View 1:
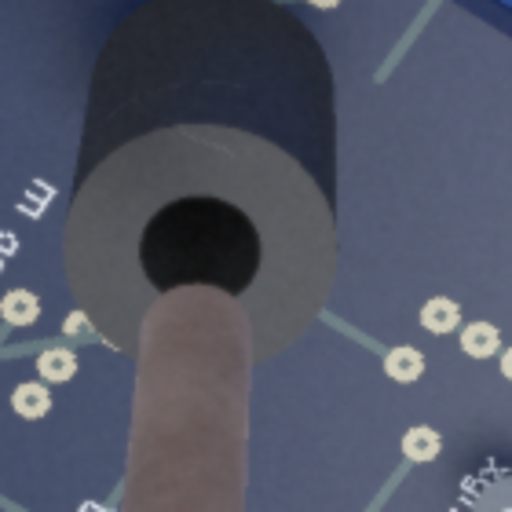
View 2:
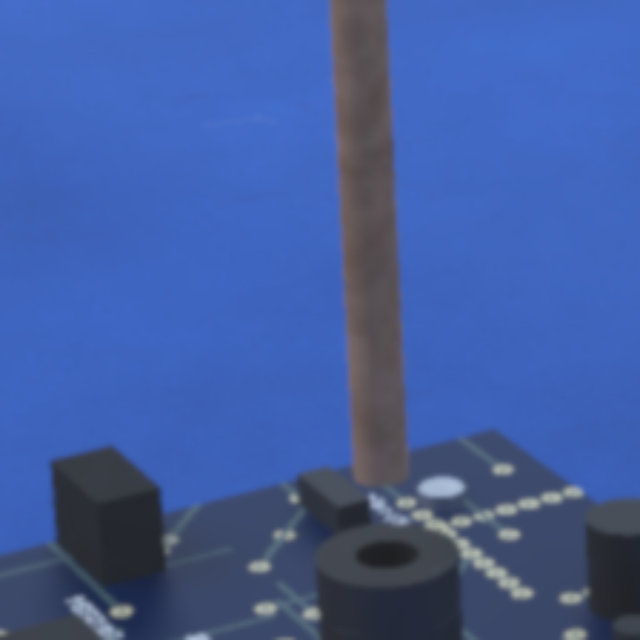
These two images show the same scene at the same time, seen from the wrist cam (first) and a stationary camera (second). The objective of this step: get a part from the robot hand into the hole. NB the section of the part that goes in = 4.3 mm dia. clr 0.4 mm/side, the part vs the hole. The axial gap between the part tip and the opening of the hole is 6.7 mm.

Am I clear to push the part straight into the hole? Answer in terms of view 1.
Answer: Yes. It's lined up and straight, so slide it straight in.
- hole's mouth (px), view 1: (200, 251)
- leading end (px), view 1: (196, 334)
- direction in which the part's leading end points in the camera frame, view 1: [0.00, -0.24, 0.97]
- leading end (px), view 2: (381, 475)
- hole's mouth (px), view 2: (387, 554)
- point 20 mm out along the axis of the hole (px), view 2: (375, 314)
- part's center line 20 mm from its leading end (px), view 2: (369, 232)
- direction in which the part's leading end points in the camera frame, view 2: [0.04, 0.95, 0.32]
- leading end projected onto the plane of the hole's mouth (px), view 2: (385, 554)
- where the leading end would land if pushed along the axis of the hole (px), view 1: (202, 253)
